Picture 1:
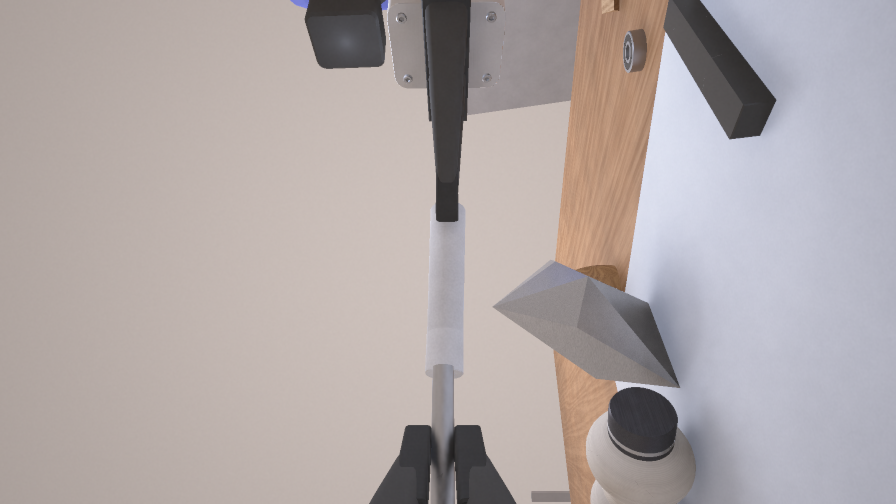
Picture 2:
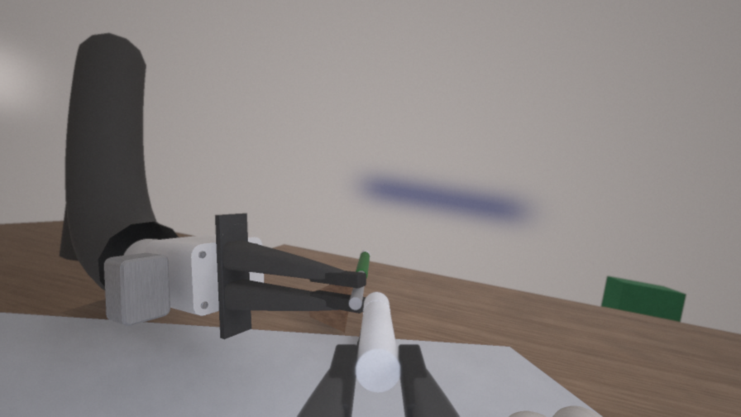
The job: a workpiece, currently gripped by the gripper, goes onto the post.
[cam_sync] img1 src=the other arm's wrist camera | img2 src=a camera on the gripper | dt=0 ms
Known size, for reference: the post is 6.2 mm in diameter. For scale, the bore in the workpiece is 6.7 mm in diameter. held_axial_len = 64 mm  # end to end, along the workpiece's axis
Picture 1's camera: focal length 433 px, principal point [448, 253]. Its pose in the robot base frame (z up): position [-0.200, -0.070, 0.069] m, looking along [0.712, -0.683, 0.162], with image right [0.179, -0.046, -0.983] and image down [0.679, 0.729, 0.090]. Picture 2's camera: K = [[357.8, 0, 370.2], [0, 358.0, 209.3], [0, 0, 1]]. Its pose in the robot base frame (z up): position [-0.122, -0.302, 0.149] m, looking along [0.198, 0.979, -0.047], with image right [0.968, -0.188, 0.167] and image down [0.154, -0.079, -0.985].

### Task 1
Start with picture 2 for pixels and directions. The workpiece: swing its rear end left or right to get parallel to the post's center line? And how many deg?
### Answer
1 degree left

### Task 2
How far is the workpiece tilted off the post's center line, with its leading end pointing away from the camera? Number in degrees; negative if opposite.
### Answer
-1

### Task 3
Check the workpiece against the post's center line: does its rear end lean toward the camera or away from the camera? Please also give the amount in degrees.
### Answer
1 degree away

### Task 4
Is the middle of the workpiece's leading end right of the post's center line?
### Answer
Yes

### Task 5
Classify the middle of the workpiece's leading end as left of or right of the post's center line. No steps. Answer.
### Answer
Right
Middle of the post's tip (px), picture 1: [443, 367]
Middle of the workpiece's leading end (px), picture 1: [444, 374]
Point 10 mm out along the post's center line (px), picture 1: [443, 334]
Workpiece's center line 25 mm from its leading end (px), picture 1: [445, 302]
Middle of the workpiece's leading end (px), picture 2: [376, 304]
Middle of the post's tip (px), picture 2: [355, 303]
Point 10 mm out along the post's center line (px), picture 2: [354, 309]
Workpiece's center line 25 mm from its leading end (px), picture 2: [376, 323]
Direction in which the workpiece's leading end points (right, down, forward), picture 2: [0.01, -0.06, 1.00]
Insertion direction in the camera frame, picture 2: [0.02, -0.03, 1.00]
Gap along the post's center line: 0.8 mm
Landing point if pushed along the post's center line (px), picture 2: [376, 303]
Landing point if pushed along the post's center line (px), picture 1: [444, 376]
